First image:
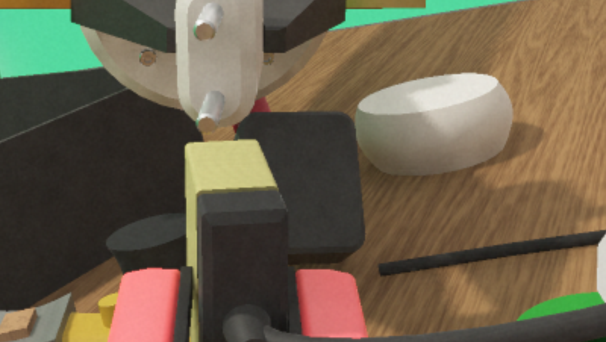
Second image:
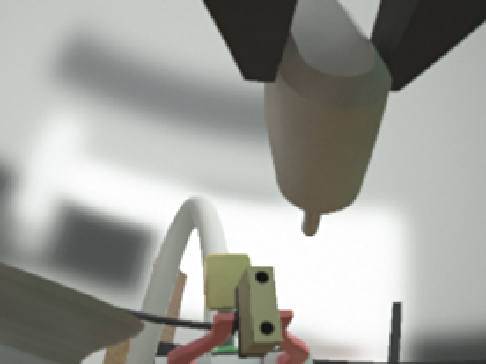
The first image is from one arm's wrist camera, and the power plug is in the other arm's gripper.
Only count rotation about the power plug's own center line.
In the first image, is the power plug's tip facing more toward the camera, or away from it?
toward
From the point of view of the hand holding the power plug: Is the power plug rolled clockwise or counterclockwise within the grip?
clockwise
